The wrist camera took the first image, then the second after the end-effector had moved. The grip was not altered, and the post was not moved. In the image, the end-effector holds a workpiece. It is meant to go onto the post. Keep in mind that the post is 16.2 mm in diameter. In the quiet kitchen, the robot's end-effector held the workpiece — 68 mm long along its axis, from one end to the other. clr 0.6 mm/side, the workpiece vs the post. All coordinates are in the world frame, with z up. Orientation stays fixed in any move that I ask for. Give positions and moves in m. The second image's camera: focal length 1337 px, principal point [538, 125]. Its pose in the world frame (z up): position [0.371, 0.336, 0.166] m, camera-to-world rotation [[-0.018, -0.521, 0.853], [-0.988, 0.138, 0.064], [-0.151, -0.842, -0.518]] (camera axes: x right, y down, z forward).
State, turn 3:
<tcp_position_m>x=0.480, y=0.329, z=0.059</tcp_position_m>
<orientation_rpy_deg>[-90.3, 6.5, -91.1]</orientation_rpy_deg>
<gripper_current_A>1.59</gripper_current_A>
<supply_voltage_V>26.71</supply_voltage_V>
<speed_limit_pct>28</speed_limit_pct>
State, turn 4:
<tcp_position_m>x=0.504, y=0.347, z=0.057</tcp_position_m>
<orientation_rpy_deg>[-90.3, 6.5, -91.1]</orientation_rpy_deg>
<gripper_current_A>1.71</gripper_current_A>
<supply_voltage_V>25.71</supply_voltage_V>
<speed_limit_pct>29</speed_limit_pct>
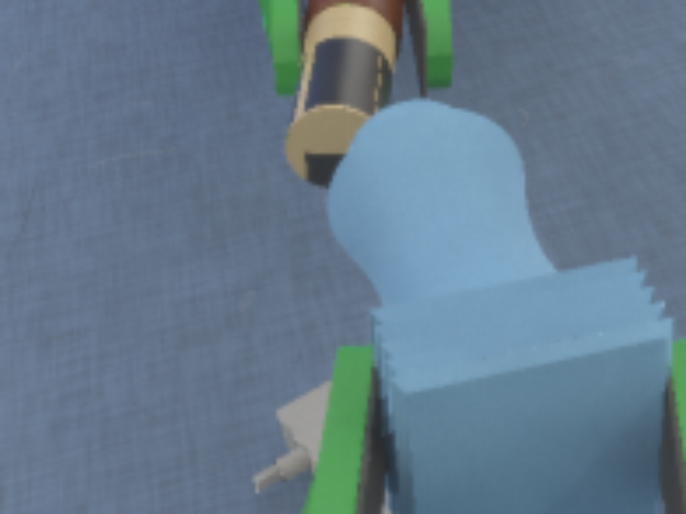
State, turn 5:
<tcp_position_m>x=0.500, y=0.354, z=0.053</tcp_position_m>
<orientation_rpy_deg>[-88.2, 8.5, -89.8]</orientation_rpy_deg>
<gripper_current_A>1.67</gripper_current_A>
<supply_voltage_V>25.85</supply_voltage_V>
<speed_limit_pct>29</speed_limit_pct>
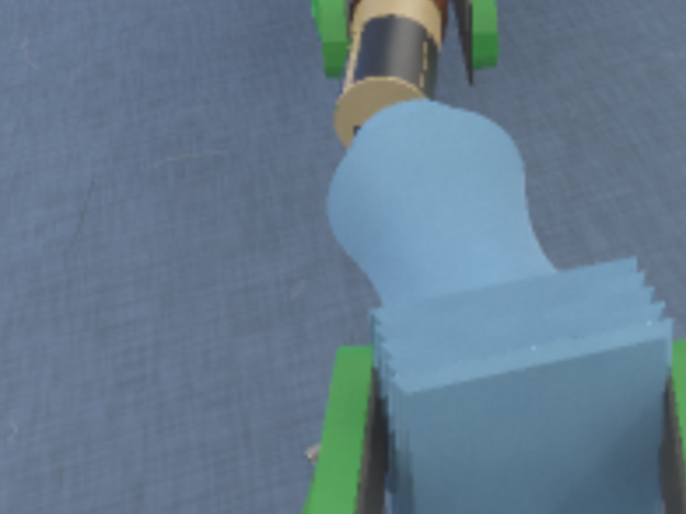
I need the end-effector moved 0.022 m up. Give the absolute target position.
x=0.500, y=0.354, z=0.075
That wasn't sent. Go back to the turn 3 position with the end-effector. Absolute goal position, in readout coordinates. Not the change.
x=0.480, y=0.329, z=0.059
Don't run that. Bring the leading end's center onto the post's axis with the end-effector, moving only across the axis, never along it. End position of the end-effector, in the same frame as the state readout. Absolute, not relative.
x=0.500, y=0.359, z=0.054
